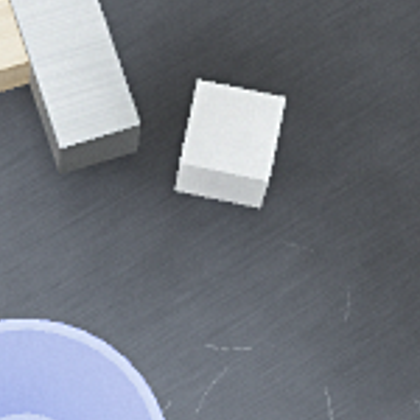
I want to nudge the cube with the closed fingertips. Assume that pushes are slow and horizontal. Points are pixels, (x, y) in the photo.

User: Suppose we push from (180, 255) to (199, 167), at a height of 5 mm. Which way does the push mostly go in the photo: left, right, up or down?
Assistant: up

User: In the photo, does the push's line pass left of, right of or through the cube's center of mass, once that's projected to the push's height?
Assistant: Left of it

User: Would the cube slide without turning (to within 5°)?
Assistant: No
